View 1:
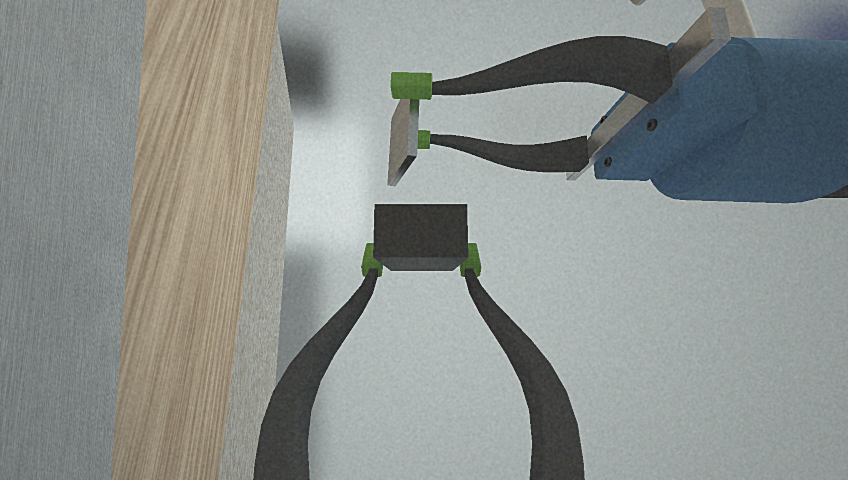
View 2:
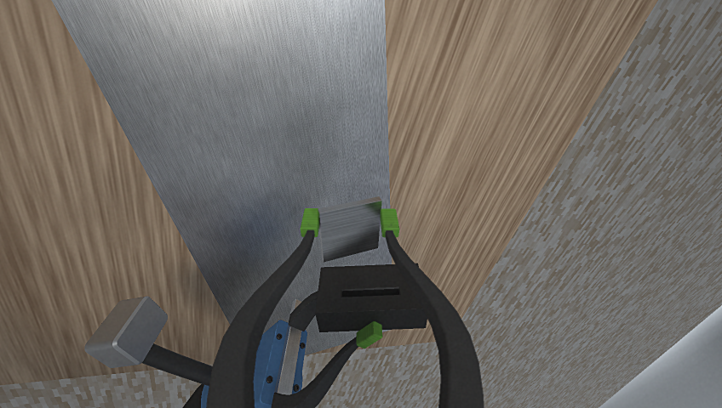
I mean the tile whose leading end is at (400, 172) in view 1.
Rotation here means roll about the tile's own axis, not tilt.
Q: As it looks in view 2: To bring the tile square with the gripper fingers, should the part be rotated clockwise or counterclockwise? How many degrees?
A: 19° clockwise

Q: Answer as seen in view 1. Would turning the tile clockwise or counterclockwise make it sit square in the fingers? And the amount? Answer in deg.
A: 19° counterclockwise

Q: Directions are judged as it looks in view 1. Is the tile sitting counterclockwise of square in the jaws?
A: no

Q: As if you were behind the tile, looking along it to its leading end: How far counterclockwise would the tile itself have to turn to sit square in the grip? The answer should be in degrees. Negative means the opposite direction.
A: -19
